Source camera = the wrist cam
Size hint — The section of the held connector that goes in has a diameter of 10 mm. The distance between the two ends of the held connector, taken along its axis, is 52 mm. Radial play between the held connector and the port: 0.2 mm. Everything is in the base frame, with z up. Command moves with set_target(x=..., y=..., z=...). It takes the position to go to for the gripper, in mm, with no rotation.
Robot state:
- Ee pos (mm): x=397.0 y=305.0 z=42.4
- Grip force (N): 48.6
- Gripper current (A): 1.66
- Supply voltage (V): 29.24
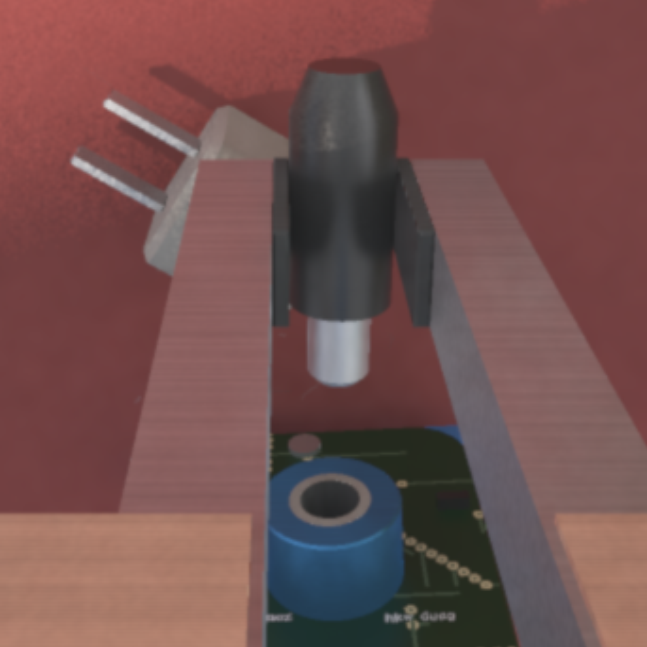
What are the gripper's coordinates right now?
x=397.0 y=305.0 z=42.4
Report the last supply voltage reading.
29.24 V
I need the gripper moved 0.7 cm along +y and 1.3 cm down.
set_target(x=397.0, y=312.0, z=29.4)
